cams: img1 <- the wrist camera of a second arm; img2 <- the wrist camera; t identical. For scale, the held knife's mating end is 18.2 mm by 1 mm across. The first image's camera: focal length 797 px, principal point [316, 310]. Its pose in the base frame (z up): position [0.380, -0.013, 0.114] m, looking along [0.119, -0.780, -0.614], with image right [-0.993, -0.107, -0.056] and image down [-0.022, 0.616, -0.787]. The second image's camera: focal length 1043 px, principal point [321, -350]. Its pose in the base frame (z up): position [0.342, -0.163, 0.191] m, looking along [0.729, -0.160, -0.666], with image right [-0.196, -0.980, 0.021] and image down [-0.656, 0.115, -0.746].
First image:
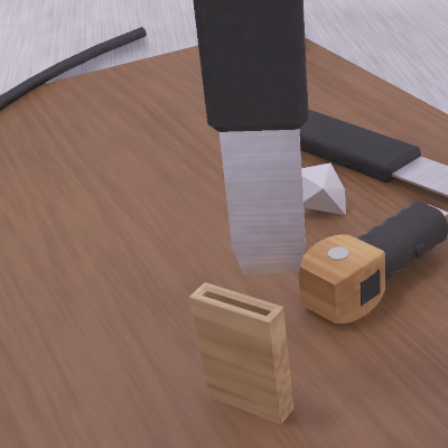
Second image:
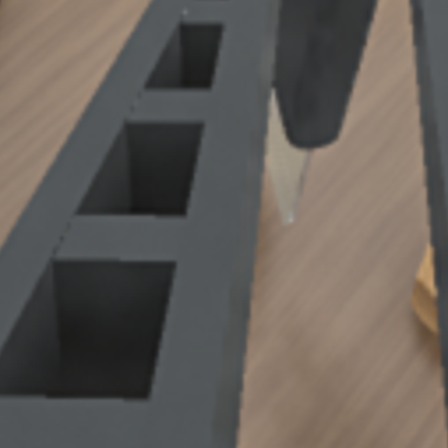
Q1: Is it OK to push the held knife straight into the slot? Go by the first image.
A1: No. Swing the held knife's top 5 degrees closer to the camera, pivoting on its tip. Turn it 29 degrees clockwise, as seen from its top. Move the held knife 10 mm left and 5 mm closer to the camera. Then slide it straight in.
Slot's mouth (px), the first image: [235, 300]
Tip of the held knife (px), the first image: [271, 272]
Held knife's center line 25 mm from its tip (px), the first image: [263, 180]
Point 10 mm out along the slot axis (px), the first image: [230, 267]
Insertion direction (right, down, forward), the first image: [0.06, 0.79, 0.61]
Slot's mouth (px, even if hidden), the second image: [226, 154]
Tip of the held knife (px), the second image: [274, 184]
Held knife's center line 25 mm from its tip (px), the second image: [288, 119]
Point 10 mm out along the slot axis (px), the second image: [223, 130]
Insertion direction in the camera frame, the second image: [-0.02, 0.75, 0.67]
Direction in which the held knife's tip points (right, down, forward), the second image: [-0.12, 0.75, 0.65]
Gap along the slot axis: 3 mm
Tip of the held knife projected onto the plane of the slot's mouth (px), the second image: [274, 191]
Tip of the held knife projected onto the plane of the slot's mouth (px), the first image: [272, 283]
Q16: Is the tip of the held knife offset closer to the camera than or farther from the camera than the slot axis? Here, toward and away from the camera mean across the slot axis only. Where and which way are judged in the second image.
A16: Closer
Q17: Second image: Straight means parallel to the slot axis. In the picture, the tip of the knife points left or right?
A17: left
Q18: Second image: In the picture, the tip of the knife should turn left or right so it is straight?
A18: right
